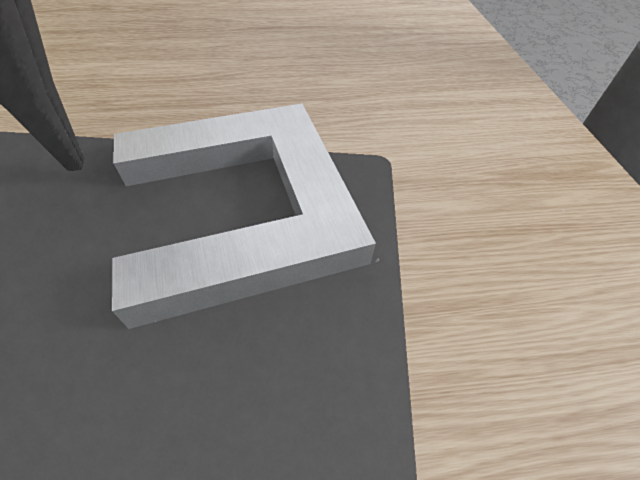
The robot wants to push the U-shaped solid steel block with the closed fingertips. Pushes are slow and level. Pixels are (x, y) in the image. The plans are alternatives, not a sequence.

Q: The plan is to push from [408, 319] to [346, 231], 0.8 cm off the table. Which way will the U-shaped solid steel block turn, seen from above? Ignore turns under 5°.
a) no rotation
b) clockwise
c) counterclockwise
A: c

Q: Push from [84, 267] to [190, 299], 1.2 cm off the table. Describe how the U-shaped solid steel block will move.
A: It slides, and turns counterclockwise by about 20° (seen from above).

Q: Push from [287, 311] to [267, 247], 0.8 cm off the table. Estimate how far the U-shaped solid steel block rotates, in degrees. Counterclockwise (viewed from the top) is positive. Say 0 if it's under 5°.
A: 0

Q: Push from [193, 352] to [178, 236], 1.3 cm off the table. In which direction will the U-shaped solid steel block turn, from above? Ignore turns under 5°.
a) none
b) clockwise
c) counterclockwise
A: b

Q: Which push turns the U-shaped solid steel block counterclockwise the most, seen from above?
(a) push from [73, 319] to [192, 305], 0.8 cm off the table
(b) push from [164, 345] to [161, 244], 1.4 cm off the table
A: (a)

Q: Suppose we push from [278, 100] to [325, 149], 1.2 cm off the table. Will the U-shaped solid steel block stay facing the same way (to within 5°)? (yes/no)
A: no

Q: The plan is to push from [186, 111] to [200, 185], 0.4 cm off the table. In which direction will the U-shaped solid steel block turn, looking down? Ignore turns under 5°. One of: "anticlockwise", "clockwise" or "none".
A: anticlockwise

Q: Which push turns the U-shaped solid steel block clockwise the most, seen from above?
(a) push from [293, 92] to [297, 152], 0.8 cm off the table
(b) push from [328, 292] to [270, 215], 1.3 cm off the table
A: (a)

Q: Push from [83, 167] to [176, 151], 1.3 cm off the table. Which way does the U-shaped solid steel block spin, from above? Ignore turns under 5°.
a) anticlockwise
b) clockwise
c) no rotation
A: b

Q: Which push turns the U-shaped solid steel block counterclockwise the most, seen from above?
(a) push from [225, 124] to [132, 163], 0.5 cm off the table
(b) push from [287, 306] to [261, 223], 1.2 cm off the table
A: (a)
